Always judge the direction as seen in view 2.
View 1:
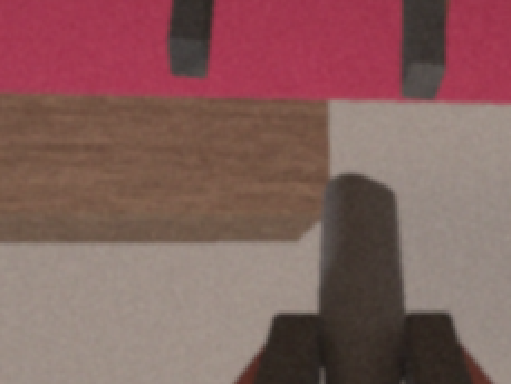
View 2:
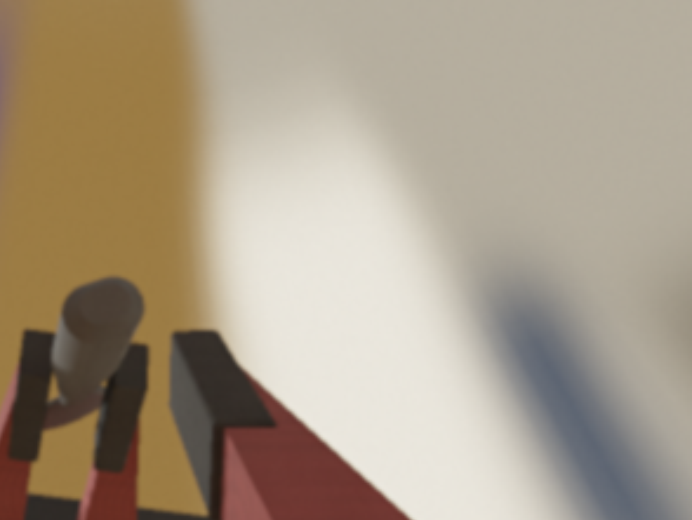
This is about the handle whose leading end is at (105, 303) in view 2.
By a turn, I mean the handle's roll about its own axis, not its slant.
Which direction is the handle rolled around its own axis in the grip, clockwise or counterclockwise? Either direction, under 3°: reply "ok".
counterclockwise
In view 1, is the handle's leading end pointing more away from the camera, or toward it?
away
